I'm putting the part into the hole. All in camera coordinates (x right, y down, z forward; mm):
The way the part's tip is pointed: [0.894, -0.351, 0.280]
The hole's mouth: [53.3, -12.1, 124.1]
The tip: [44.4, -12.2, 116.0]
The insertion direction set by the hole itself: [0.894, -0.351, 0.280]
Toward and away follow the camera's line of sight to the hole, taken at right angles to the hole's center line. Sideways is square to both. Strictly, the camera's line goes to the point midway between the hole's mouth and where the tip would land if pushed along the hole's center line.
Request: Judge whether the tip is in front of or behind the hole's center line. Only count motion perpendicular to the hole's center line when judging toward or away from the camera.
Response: in front
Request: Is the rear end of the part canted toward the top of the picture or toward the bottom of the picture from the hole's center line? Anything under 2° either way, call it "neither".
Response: neither
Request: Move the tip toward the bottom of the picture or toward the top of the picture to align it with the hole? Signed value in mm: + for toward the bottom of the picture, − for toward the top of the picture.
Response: +3
